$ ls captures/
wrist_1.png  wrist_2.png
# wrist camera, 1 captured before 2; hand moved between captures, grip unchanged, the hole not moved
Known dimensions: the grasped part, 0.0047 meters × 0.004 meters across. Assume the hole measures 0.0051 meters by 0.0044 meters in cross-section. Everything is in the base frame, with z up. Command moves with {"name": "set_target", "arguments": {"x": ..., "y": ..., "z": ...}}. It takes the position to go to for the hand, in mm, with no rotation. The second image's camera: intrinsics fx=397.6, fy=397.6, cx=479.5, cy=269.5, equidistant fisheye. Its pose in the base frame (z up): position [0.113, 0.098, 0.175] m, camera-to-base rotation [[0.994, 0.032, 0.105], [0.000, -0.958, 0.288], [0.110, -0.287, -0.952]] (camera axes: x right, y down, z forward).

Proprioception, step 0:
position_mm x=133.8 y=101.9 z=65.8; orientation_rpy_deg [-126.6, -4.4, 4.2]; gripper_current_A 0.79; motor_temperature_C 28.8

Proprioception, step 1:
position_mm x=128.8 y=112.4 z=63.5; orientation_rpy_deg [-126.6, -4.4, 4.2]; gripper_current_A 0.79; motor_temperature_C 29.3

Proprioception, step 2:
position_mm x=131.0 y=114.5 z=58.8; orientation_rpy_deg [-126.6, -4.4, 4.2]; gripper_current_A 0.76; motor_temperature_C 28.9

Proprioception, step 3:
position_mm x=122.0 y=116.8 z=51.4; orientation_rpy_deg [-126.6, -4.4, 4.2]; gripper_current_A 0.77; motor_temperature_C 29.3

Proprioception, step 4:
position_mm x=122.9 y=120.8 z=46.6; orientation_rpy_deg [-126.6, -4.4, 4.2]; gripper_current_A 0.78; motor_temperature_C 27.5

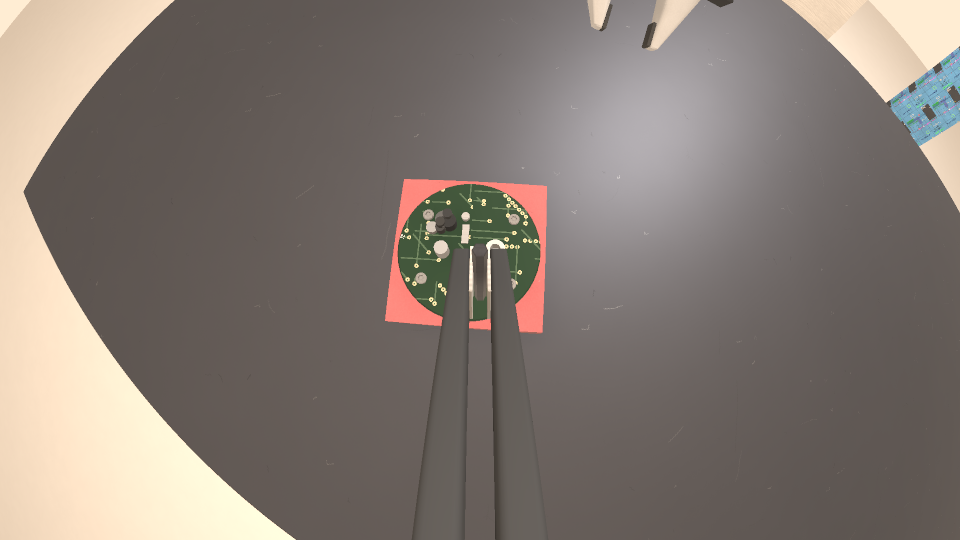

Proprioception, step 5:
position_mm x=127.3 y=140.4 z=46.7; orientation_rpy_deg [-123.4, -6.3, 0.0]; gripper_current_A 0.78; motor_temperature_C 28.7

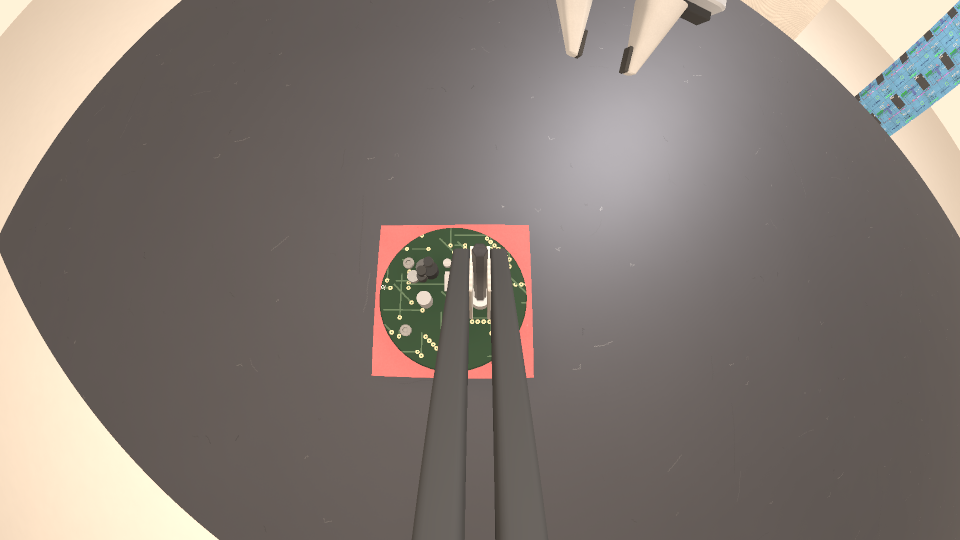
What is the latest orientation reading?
[-123.4, -6.3, 0.0]
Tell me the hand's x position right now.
127.3 mm
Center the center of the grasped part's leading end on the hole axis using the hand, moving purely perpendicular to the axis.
{"name": "set_target", "arguments": {"x": 127.3, "y": 140.4, "z": 46.7}}
